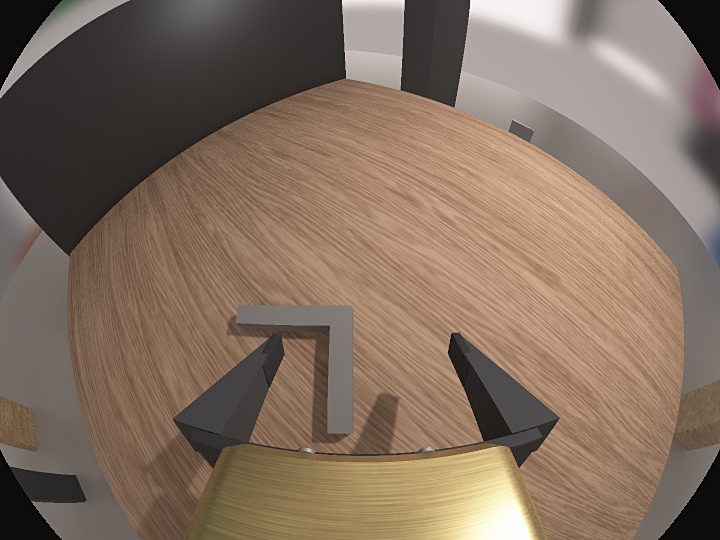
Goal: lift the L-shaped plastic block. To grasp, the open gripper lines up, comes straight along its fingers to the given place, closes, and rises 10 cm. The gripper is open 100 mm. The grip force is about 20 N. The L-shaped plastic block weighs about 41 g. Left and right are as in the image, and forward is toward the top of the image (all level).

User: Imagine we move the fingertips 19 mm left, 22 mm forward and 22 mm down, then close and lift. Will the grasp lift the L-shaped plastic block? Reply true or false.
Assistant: false

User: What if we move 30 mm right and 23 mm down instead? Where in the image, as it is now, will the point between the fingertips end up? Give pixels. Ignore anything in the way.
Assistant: (411, 353)

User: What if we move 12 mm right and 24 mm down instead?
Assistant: (383, 355)

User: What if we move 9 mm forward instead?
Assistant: (366, 332)

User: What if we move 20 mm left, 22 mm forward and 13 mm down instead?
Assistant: (335, 318)

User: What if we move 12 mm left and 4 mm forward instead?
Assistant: (344, 340)

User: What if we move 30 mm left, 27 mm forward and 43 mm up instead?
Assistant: (304, 268)

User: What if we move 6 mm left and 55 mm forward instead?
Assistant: (355, 266)
